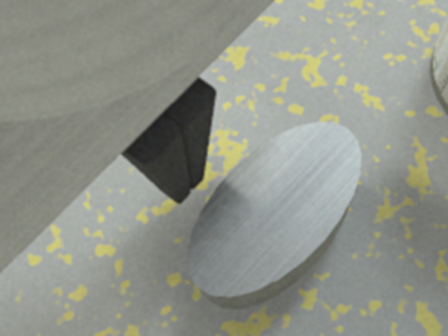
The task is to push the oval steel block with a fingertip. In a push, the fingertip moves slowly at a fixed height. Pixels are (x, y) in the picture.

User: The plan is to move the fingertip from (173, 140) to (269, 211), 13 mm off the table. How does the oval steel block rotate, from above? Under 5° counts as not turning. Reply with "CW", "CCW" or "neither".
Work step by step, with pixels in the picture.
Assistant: In the picture, it goes mostly right.
The center of mass is at (278, 216).
The push's line passes through the center of mass.
Pushing right, through the center of mass, slides it with almost no turn.
Answer: neither
